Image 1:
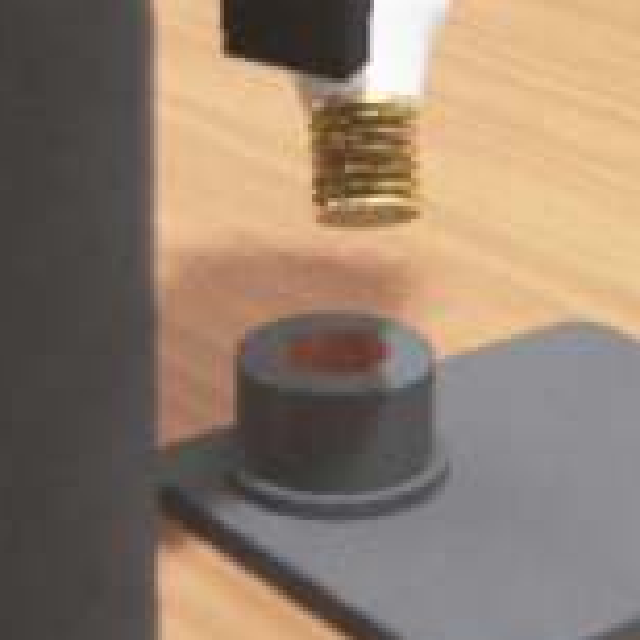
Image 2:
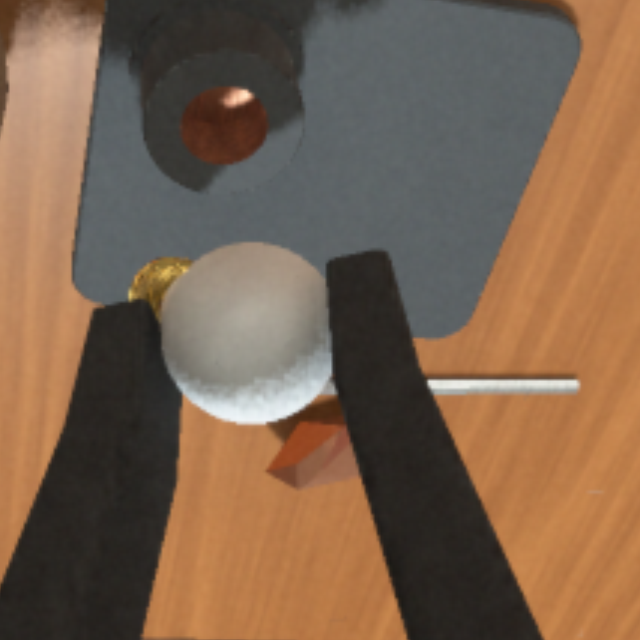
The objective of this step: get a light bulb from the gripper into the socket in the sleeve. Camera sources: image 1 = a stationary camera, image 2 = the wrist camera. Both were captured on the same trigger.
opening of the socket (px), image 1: (335, 350)
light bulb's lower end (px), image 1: (368, 217)
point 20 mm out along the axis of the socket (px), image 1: (336, 211)
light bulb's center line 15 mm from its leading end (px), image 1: (360, 99)
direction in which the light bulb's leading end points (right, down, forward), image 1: [0.07, 0.99, -0.09]
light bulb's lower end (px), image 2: (167, 298)
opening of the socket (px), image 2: (224, 126)
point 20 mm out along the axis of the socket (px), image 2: (234, 192)
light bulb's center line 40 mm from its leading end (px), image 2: (288, 348)
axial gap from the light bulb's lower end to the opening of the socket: 26.3 mm
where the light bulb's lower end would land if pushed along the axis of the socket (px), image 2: (161, 205)
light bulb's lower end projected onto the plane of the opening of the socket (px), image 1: (366, 409)
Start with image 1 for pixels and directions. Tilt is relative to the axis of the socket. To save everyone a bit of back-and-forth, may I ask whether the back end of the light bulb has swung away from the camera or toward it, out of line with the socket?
Away
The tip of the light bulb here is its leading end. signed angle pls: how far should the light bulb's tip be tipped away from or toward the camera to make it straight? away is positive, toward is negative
+34°
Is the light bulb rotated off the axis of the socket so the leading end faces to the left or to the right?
right
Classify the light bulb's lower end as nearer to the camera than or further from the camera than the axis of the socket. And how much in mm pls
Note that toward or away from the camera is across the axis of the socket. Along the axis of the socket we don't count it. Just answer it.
nearer, 18.2 mm
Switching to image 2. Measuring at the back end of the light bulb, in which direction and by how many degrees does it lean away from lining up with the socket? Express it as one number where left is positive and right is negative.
-23°
